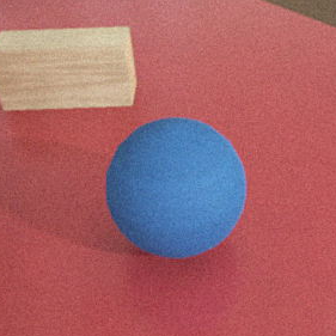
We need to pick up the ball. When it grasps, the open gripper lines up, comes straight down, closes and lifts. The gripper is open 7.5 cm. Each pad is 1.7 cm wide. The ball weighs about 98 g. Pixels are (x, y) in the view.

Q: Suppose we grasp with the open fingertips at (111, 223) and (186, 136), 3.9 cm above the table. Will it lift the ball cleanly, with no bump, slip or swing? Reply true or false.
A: true
